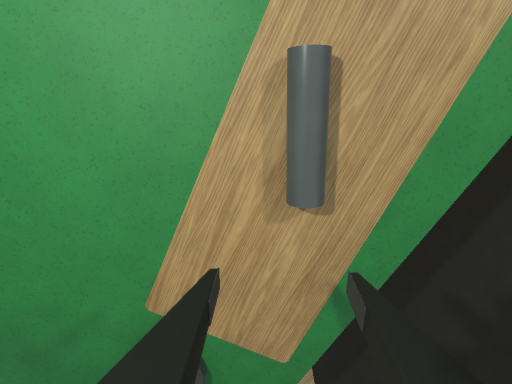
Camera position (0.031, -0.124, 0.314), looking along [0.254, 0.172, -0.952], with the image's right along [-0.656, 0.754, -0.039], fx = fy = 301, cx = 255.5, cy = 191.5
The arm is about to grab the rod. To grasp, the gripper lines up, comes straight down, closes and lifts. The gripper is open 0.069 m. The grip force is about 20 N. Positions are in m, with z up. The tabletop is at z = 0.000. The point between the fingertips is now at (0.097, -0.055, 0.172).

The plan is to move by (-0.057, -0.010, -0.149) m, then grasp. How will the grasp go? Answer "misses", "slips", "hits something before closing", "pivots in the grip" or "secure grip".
secure grip

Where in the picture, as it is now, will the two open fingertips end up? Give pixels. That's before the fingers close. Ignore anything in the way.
(272, 144) and (344, 145)

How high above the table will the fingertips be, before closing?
0.023 m
